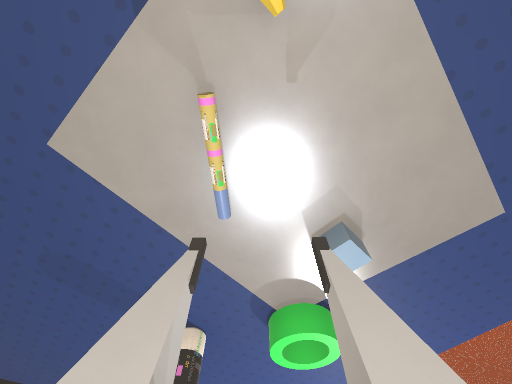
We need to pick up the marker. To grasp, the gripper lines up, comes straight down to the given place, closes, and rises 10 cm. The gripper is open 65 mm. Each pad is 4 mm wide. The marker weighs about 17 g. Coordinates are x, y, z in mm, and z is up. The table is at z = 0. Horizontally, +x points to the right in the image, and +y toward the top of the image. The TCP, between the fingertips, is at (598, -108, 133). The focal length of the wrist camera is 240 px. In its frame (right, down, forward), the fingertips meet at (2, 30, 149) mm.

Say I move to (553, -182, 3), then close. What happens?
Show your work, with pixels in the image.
Open fingertips: (195, 213) and (247, 213)
Their height above the table: 3 mm
Way in: clear.
The fingers overlap it by 13 mm from their tips.
Width at the pads: 15 mm
Once gripped, the pads press on it head-on.
Weight: about 17 g
Center of mass: (216, 163), 69 mm horizontally from the middle of where it's gripped
The pads can hold that.
Answer: It's held firmly, and lifts cleanly.
